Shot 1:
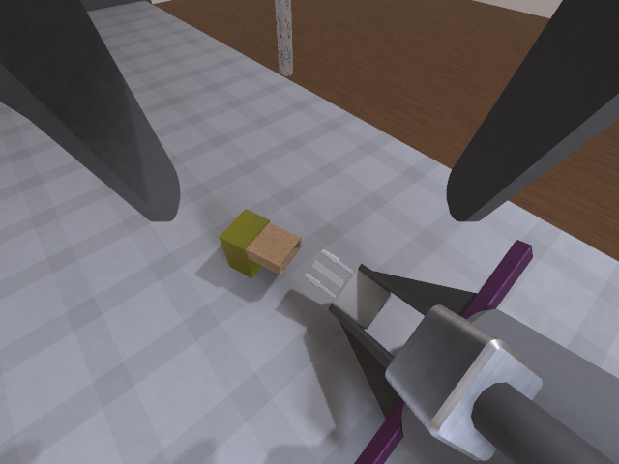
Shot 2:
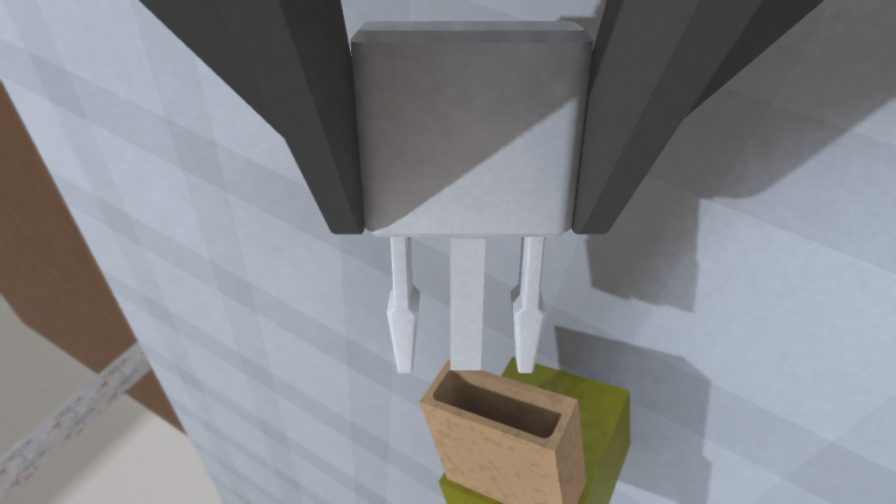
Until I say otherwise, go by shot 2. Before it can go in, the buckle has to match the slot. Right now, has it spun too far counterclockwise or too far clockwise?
counterclockwise

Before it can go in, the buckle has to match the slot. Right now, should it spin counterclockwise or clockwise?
clockwise

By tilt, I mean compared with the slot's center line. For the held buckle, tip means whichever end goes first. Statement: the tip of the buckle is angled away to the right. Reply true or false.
false

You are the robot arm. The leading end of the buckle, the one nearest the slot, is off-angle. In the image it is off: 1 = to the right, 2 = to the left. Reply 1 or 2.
2

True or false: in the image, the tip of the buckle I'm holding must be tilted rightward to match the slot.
True

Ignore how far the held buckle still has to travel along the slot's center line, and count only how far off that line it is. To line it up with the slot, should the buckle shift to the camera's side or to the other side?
the other side

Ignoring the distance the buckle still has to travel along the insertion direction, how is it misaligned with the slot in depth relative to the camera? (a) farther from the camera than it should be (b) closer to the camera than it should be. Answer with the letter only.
b

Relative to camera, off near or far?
Near

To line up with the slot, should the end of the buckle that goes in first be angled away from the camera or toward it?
away

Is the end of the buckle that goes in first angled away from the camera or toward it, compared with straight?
toward

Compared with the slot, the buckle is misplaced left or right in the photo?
Left
